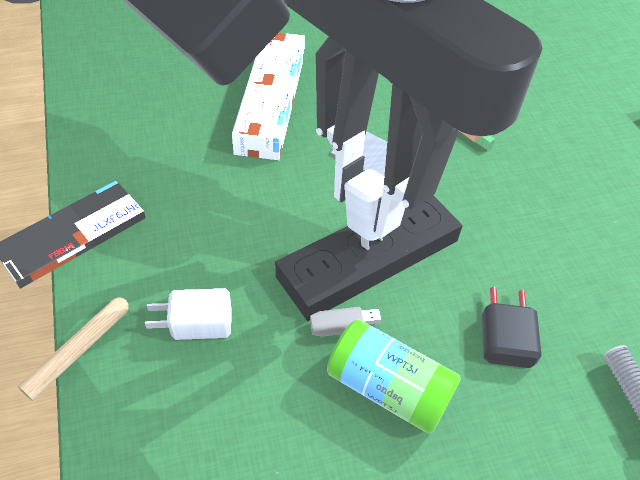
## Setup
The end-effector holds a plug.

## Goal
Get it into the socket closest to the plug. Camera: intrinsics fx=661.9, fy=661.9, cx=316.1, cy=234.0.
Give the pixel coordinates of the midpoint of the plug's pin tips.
(372, 243)
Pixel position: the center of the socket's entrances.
(370, 241)
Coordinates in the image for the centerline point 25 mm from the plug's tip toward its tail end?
(370, 215)
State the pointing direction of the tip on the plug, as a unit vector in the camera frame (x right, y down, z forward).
[0.09, 0.74, 0.67]
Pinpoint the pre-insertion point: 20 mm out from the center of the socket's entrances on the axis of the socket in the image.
(373, 223)
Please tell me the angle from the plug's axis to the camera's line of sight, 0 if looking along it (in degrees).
47
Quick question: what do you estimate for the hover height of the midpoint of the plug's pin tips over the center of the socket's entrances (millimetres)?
1
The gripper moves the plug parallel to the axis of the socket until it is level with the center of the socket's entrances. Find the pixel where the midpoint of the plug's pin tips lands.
(371, 243)
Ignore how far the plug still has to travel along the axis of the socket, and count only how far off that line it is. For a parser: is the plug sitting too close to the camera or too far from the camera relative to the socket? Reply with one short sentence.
It is too close to the camera.
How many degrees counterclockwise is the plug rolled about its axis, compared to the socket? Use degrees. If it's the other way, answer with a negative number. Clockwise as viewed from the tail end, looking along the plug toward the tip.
8
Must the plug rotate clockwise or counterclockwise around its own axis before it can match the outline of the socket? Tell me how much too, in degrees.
8° clockwise
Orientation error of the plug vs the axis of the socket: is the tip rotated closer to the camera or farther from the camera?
Closer
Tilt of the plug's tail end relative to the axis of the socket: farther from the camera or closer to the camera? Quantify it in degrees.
9° farther
